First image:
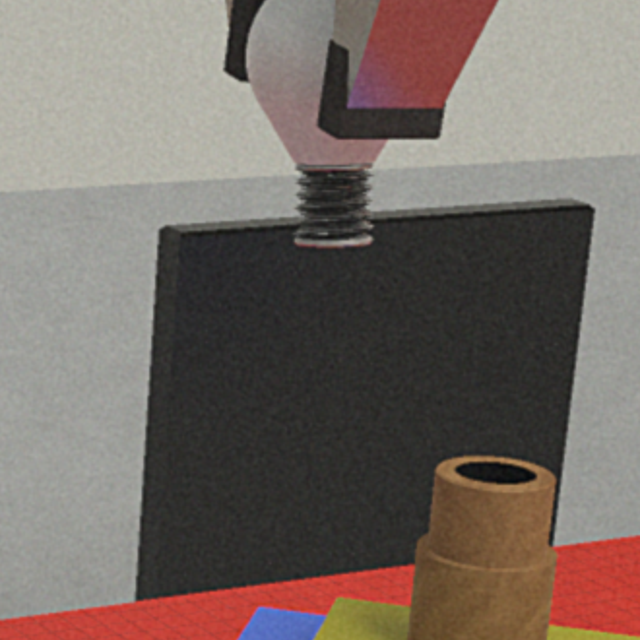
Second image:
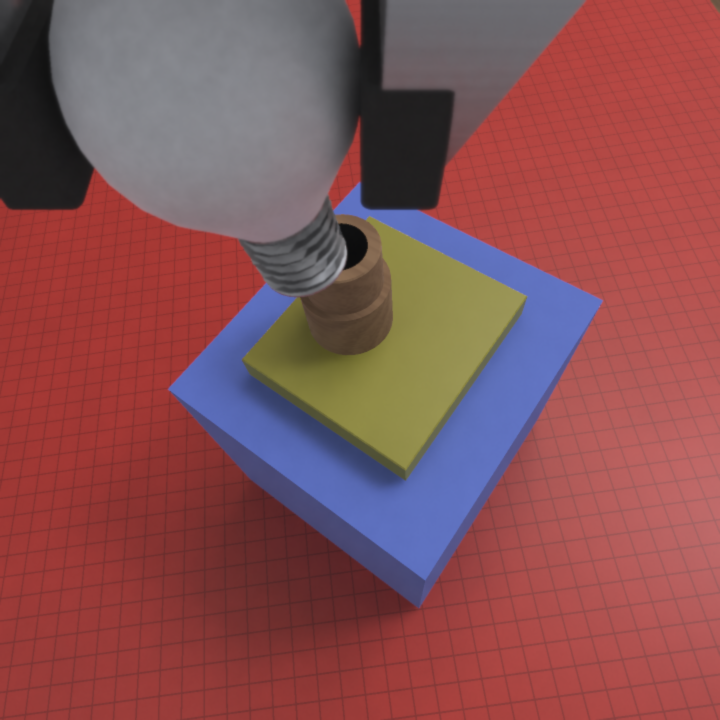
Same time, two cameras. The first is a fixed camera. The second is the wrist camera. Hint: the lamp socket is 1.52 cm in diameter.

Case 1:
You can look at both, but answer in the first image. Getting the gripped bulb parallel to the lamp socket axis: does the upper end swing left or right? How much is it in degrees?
4.4° right

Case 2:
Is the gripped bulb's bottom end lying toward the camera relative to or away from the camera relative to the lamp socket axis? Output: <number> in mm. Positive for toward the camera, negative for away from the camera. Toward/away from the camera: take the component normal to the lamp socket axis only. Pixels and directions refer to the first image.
19

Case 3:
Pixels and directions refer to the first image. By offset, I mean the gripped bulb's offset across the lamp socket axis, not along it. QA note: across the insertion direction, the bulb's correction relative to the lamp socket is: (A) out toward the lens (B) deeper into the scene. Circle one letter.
B

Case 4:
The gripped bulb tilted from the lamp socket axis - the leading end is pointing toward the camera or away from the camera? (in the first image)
Toward

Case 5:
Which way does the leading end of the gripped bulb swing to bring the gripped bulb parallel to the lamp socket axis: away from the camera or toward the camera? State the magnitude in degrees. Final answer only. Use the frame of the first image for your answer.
6.0° away
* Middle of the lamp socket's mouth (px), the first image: x=495, y=472
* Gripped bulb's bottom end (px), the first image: x=333, y=243
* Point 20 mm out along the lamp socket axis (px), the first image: x=507, y=367
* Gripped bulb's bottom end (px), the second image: x=304, y=261
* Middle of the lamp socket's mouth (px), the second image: x=338, y=246
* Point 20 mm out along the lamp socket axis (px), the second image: x=328, y=189
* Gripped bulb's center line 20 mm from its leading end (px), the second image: x=257, y=165
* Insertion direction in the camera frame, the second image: [0.08, 0.46, 0.88]
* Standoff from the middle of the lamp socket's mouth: 44 mm
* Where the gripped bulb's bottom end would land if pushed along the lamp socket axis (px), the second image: x=337, y=382
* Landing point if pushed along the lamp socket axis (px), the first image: x=311, y=486

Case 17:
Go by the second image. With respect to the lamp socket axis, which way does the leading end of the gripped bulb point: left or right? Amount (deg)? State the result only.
7.5° right
